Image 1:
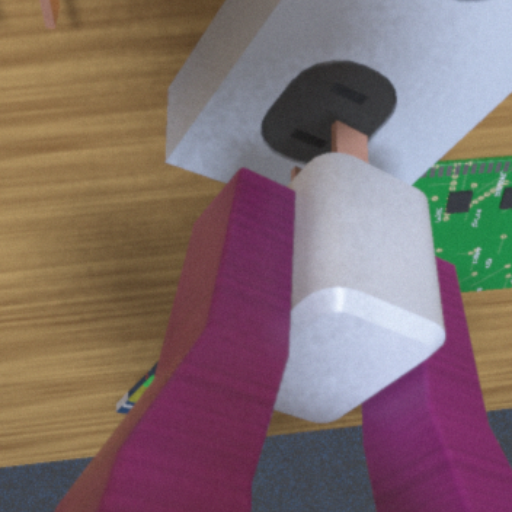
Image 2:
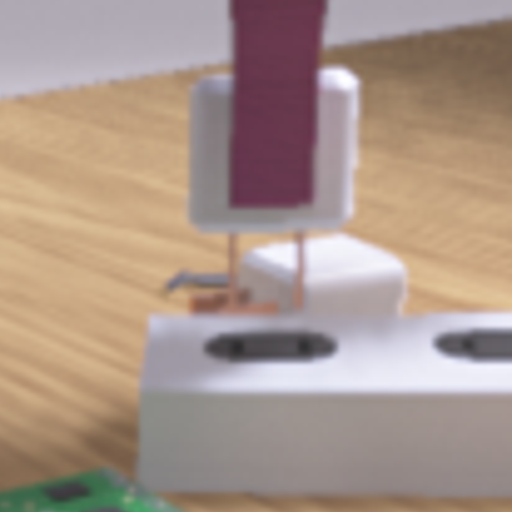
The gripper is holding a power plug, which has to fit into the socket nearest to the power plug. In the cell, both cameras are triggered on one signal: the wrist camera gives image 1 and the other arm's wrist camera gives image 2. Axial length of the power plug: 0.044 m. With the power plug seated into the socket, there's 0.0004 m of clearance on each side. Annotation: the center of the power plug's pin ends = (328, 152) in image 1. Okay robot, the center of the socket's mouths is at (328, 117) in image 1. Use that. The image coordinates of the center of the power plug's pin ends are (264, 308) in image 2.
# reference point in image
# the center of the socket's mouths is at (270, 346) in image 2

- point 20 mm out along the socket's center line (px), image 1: (341, 202)
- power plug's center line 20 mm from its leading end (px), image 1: (328, 239)
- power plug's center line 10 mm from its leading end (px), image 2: (266, 257)
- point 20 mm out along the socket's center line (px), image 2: (274, 246)
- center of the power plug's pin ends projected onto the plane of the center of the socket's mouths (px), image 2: (263, 346)
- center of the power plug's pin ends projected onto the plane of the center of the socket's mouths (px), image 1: (323, 121)

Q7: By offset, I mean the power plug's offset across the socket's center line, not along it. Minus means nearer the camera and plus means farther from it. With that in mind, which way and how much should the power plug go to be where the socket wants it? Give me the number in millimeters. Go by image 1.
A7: -1 mm

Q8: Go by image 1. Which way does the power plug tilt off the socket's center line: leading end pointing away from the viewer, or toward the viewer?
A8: away

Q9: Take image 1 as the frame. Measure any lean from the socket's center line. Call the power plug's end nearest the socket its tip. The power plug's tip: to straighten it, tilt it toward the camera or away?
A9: Toward, by 4°.

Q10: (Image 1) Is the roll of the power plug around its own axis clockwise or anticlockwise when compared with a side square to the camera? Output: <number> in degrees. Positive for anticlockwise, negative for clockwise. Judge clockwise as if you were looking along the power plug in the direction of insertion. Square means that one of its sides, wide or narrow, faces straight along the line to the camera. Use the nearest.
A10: -35

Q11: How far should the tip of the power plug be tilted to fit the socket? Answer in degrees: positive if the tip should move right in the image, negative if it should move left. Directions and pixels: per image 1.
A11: -6°

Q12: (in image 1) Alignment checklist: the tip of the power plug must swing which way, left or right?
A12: left

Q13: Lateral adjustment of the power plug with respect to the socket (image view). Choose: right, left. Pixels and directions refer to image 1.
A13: Right

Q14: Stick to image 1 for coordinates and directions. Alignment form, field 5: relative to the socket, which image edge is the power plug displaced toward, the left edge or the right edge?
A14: Left edge
